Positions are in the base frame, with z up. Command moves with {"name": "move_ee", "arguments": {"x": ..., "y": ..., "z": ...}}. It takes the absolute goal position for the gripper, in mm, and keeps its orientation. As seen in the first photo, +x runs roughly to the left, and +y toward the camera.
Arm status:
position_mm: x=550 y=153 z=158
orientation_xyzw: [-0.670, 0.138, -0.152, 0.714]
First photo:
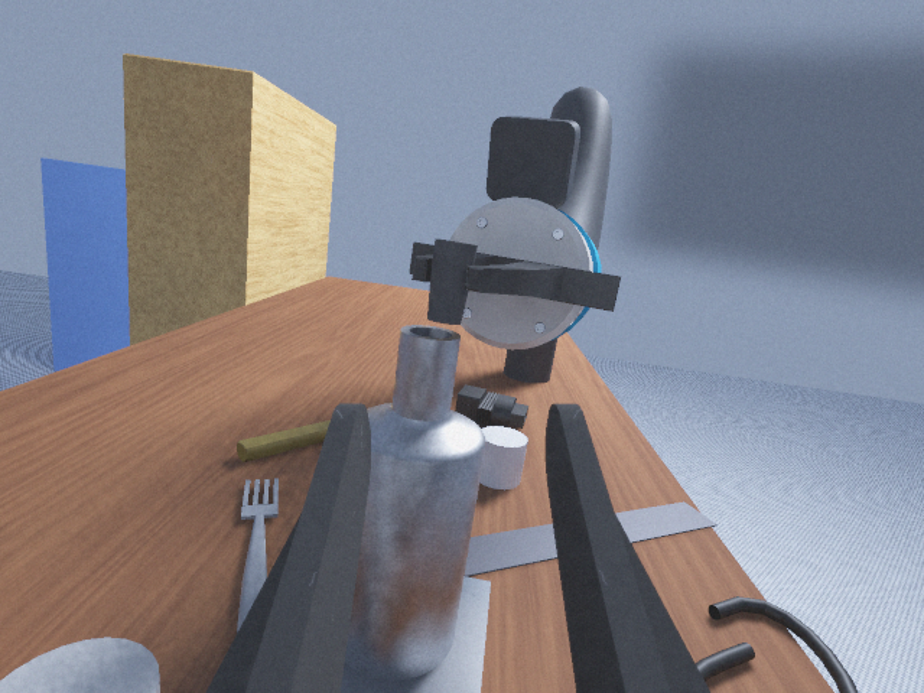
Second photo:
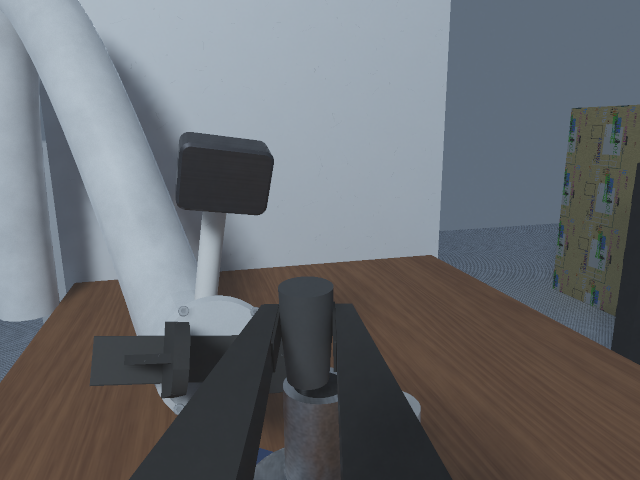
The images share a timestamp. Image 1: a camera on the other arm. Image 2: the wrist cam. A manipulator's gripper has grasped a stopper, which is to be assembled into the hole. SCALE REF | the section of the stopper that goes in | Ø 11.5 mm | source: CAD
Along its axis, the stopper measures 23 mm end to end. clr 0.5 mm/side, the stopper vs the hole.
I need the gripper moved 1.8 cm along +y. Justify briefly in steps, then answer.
Now at x=550 y=153 z=158
Move by x=0 y=18 z=0
x: 550 + 0 = 550
y: 153 + 18 = 171
z: 158 + 0 = 158
So: {"name": "move_ee", "arguments": {"x": 550, "y": 171, "z": 158}}
